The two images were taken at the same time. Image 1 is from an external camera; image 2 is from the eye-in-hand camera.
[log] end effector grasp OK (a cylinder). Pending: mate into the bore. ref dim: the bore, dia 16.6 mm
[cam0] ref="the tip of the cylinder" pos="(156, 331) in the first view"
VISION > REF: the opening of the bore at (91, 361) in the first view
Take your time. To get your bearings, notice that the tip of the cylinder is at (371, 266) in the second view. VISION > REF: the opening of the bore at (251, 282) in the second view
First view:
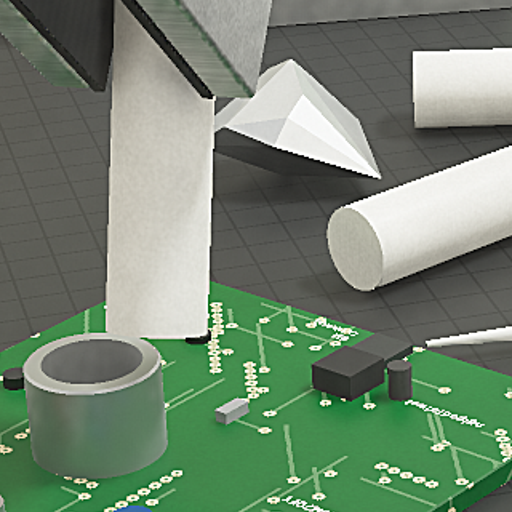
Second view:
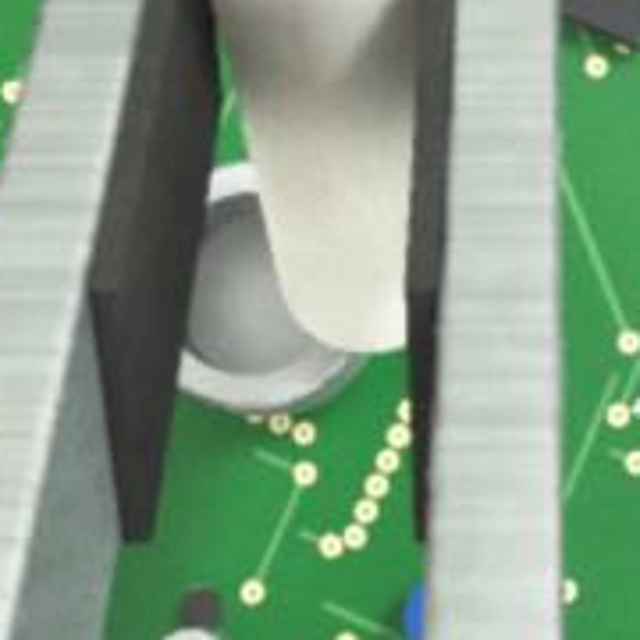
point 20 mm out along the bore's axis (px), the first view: (80, 247)
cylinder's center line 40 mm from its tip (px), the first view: (163, 78)
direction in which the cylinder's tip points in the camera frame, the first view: [-0.03, 0.99, 0.13]
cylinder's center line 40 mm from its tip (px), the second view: (333, 42)
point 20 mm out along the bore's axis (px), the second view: (223, 258)
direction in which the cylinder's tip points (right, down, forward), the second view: [0.02, 0.57, 0.82]
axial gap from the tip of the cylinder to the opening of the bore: 6.0 mm
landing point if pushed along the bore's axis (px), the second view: (376, 273)
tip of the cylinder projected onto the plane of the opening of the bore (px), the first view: (159, 365)

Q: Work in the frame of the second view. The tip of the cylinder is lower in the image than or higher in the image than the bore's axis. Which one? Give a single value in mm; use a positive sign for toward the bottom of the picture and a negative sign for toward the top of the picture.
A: -0.8

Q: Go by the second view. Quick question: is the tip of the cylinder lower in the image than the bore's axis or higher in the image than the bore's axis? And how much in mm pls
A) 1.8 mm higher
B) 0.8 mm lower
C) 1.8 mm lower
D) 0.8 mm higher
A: D

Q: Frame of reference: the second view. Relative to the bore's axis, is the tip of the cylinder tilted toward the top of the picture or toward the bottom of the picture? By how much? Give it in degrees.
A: down, 19°

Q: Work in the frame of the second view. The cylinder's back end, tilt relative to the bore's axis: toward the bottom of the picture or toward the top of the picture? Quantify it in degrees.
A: up, 19°

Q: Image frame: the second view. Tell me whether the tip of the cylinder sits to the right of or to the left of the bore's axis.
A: right

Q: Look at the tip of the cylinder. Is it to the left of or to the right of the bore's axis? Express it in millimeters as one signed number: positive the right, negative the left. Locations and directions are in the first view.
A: 10.7
